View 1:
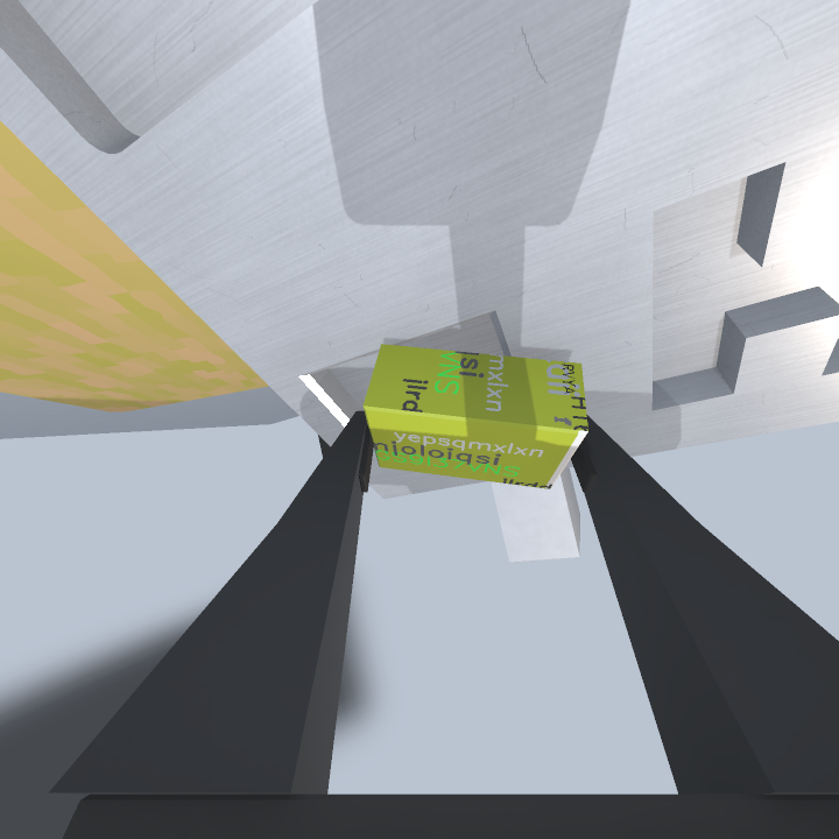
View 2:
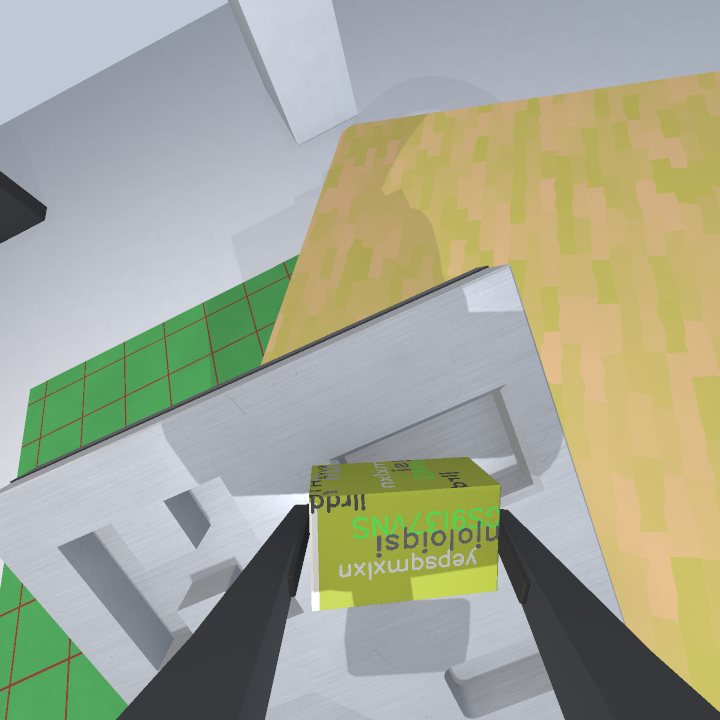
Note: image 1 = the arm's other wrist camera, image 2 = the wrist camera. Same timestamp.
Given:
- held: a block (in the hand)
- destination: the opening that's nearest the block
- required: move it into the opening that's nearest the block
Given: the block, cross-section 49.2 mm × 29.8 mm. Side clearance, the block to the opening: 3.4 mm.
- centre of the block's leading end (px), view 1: [473, 389]
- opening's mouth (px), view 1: [418, 396]
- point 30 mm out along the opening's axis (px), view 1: [408, 480]
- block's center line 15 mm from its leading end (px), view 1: [468, 434]
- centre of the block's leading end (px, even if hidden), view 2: [391, 505]
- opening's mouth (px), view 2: [439, 475]
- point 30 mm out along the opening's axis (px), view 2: [474, 545]
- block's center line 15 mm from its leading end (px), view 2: [403, 534]
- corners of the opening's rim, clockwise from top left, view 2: [337, 462], [502, 391], [537, 487], [383, 550]
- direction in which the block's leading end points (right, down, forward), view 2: [-0.12, -0.10, 0.99]
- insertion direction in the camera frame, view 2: [-0.04, -0.22, 0.97]
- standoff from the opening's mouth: 4 mm
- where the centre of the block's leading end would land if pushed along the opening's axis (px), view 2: [390, 498]
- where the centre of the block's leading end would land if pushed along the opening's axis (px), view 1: [473, 379]
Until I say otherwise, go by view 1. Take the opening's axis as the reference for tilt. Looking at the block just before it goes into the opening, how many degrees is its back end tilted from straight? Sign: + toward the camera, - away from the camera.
-7°
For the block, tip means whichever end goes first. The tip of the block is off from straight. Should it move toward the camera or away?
away
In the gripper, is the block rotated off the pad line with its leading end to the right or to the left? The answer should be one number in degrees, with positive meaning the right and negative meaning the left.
9
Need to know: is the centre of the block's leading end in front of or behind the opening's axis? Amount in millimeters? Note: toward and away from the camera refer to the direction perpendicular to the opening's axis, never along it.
8 mm in front
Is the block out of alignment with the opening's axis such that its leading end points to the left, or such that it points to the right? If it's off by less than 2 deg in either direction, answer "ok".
right
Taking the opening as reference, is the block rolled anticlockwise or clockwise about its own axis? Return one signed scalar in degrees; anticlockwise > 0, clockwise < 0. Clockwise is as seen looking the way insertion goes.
-24
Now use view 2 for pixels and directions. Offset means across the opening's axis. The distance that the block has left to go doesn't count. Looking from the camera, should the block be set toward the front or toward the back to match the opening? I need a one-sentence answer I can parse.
It should be set toward the front.
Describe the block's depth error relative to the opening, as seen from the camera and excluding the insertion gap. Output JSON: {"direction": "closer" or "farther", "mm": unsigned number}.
{"direction": "farther", "mm": 2}
